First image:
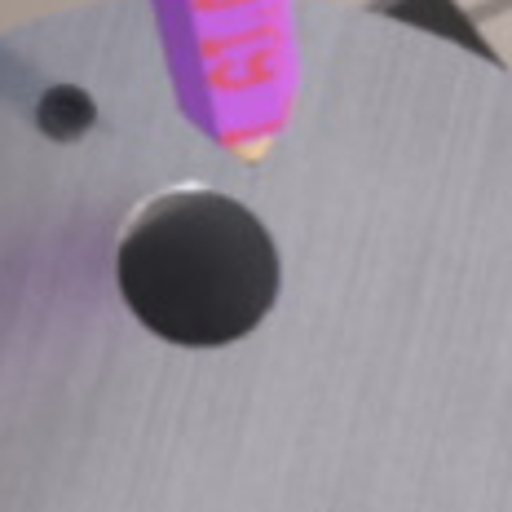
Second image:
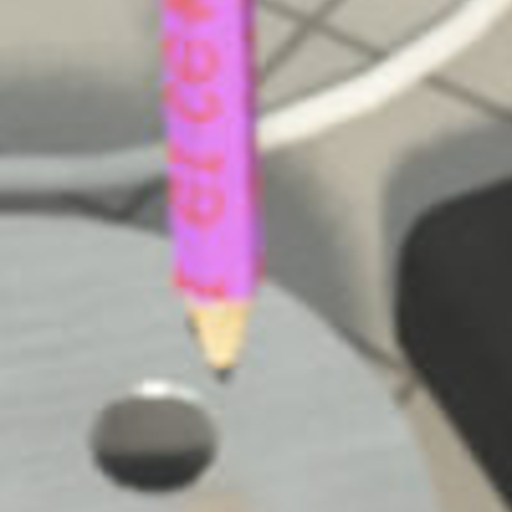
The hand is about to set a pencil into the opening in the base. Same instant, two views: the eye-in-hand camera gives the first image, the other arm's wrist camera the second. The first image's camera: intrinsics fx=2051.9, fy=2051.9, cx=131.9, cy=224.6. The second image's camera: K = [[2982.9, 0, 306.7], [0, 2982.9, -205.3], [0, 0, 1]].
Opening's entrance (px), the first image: (198, 266)
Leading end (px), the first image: (250, 160)
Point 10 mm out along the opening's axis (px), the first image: (225, 226)
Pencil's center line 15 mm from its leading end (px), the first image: (231, 62)
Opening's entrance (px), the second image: (155, 439)
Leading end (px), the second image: (223, 382)
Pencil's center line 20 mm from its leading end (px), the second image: (216, 186)
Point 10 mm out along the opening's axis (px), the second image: (154, 366)
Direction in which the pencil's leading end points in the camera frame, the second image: [0.02, 0.93, 0.37]
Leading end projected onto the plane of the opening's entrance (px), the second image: (223, 434)
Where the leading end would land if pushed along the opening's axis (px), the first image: (230, 192)
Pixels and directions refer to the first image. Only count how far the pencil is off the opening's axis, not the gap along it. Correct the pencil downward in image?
Yes
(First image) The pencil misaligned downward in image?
No
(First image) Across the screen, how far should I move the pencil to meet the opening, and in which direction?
2.4 mm to the left
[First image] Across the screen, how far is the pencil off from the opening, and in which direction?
2.4 mm to the right
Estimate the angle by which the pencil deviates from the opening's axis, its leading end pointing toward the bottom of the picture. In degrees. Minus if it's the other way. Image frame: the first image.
5.9
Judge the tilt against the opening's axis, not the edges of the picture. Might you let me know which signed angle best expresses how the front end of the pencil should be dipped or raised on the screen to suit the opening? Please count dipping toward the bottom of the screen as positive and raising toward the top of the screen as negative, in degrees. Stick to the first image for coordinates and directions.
-5.9°
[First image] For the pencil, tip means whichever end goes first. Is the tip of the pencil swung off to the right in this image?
Yes.
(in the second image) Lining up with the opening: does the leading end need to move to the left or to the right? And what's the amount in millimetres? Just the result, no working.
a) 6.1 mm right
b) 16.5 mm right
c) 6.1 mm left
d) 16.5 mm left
c
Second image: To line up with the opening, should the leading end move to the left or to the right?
Left
